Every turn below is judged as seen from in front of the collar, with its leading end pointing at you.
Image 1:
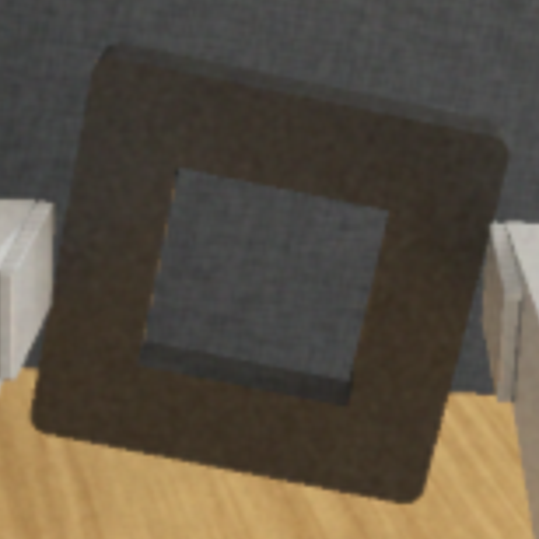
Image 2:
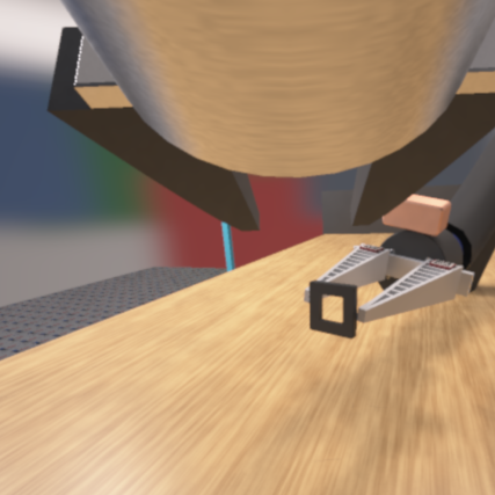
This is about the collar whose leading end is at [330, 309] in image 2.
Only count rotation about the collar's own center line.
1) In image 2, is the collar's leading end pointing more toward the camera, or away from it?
Toward
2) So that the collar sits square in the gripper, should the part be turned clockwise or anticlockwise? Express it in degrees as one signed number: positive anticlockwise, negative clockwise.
-9
